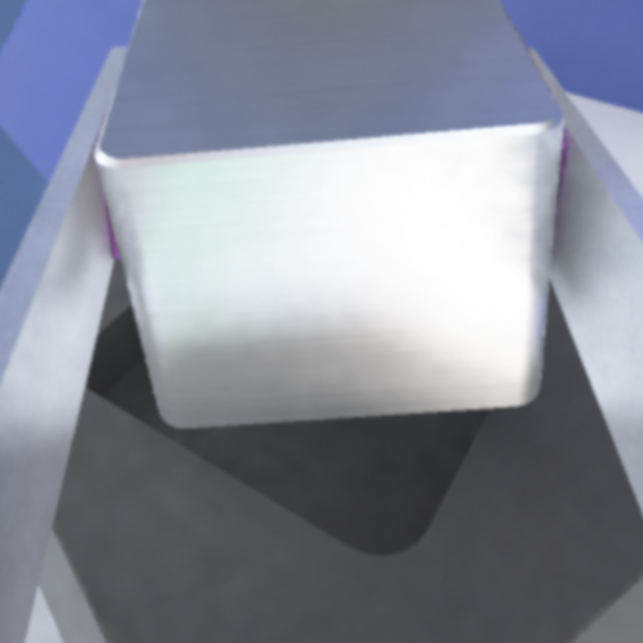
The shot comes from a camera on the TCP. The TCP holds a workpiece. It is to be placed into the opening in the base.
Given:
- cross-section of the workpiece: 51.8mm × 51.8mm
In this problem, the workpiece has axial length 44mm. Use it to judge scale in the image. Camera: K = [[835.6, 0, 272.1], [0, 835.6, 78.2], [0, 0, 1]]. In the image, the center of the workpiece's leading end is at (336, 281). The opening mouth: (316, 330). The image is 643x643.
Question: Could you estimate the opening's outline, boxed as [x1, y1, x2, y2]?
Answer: [56, 184, 550, 579]
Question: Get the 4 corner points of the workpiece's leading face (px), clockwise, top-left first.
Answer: (192, 195), (464, 173), (540, 403), (162, 428)
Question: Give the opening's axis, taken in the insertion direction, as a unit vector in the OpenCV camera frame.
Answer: [0.00, 0.88, 0.47]
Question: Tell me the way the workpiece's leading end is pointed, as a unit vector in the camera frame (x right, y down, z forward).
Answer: [0.10, 0.86, 0.50]
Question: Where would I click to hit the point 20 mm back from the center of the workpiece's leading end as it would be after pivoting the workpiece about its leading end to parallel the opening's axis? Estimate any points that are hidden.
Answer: (341, 178)
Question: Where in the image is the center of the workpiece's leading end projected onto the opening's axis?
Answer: (318, 286)
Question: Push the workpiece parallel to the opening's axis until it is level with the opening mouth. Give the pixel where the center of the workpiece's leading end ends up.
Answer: (334, 324)
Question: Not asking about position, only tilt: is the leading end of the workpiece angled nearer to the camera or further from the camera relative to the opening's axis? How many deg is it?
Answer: 2 degrees further
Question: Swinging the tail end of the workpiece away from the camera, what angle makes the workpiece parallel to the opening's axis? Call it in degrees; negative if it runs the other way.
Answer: 2
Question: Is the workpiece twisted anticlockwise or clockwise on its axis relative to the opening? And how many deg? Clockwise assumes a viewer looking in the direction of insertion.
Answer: 33 degrees anticlockwise
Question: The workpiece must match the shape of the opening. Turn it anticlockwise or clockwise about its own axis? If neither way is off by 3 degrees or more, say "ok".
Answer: clockwise
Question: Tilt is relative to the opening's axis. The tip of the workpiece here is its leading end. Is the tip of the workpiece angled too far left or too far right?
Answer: Too far right
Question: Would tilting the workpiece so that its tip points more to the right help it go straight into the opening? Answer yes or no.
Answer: no
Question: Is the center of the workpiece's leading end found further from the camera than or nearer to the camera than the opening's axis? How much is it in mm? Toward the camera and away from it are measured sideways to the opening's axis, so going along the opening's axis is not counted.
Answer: 1.4 mm further
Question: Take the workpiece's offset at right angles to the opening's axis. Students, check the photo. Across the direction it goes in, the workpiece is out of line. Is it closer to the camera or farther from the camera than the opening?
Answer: Farther
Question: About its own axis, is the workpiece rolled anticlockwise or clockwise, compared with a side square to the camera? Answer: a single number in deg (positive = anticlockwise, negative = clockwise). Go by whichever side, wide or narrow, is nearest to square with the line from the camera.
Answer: 0
